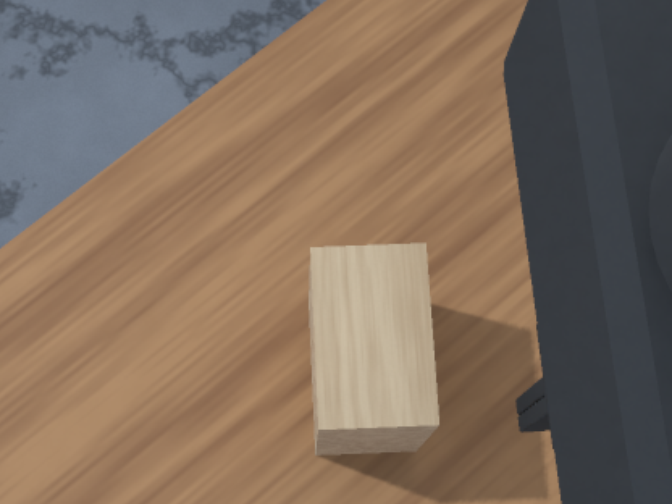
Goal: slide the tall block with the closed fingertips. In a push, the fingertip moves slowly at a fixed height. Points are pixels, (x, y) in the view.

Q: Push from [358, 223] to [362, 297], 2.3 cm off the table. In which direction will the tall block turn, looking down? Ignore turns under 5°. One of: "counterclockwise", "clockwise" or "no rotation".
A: no rotation
